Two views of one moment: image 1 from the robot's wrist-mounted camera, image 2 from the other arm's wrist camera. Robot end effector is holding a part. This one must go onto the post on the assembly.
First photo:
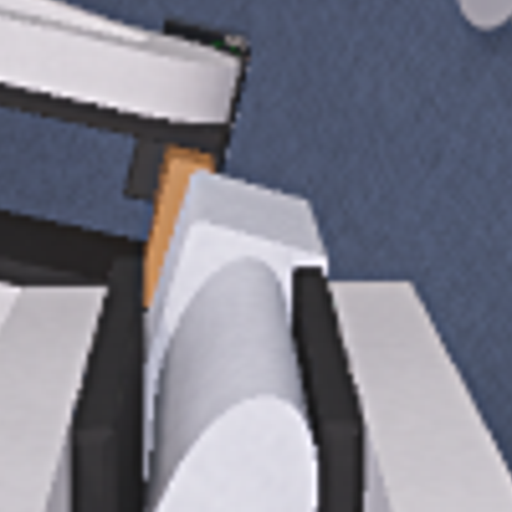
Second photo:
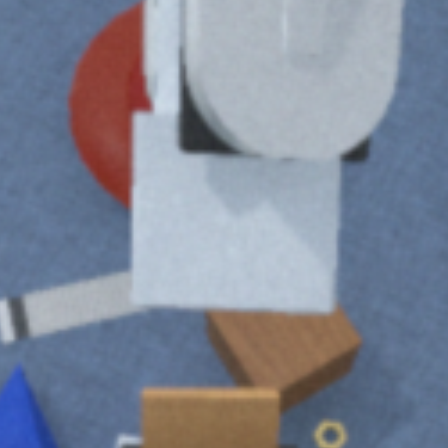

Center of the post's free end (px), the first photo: [174, 236]
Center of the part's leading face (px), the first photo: [217, 297]
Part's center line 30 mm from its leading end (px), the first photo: [223, 456]
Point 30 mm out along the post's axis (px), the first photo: [160, 357]
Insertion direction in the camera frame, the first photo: [-0.13, -0.14, 0.98]
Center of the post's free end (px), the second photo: [211, 392]
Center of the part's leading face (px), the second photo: [235, 304]
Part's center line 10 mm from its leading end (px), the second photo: [238, 192]
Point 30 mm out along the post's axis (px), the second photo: [218, 37]
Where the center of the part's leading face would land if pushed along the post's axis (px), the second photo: [233, 383]
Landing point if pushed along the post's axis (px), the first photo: [217, 271]
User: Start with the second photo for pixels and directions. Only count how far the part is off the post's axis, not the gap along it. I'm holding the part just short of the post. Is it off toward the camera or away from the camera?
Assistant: It's off away from the camera.
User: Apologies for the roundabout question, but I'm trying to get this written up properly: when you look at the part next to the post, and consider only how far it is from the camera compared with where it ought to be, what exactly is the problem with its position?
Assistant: It's too far from the camera
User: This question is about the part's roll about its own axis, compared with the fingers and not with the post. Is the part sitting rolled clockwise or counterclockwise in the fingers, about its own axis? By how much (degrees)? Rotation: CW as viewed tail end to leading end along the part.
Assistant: Clockwise, 17°
